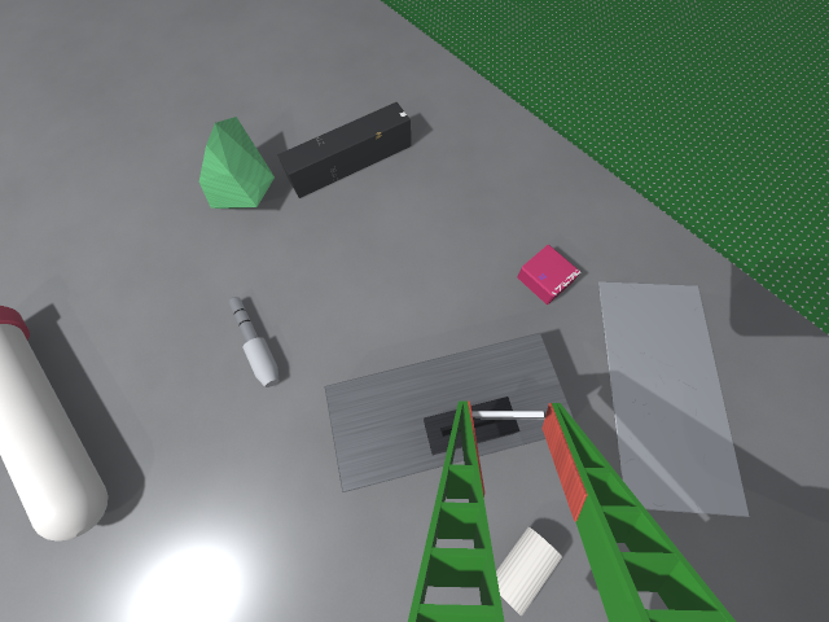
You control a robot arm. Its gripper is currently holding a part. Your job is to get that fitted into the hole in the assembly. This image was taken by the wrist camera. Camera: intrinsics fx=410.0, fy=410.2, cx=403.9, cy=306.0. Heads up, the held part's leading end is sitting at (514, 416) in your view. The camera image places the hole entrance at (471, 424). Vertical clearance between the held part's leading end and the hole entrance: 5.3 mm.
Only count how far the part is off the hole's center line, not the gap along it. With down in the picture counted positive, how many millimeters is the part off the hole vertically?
-2 mm

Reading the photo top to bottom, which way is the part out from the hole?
Toward the top

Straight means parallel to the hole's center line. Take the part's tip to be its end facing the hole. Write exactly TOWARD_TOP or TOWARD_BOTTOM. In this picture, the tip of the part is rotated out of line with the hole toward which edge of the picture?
TOWARD_TOP

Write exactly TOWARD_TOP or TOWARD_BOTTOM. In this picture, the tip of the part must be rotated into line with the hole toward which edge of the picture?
TOWARD_BOTTOM

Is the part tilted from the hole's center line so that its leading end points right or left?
right

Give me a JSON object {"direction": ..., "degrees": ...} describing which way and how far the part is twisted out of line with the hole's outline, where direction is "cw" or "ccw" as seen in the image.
{"direction": "cw", "degrees": 15.4}

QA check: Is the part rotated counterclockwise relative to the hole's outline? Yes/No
No
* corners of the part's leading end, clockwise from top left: (483, 414), (545, 413), (546, 419), (483, 419)
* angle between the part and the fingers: 50.7 degrees
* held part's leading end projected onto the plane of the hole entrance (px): (511, 418)
